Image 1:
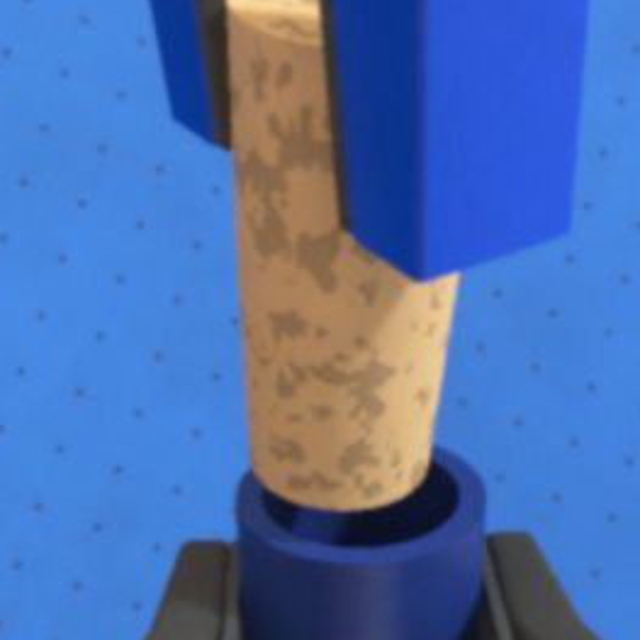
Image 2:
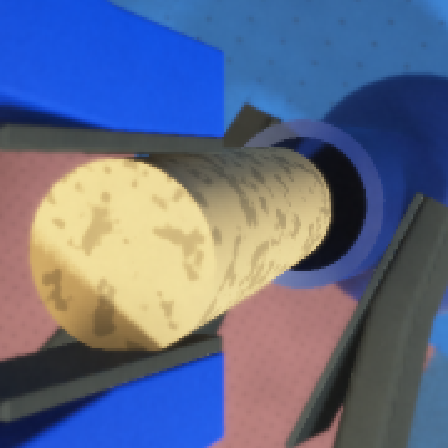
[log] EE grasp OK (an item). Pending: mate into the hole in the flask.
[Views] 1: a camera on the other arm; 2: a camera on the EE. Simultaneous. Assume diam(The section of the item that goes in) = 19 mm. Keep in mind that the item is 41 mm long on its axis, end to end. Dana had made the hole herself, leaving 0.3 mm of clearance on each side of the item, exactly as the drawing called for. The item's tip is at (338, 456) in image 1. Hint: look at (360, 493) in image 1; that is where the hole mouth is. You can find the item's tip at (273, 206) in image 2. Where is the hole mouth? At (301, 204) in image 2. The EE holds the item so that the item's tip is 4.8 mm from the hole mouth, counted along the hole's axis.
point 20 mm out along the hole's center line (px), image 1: (360, 298)
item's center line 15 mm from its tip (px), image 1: (345, 313)
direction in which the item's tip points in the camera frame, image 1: [-0.02, 0.73, 0.69]
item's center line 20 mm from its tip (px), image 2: (211, 227)
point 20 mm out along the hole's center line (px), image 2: (245, 209)
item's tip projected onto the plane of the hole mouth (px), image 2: (285, 205)
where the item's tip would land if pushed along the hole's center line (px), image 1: (338, 500)
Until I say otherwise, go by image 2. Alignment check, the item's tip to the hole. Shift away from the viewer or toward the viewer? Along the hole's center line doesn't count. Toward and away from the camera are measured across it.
toward
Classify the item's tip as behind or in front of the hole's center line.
behind
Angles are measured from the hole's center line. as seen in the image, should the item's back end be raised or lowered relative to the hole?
it should be raised.
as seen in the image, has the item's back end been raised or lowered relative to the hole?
it's been lowered.
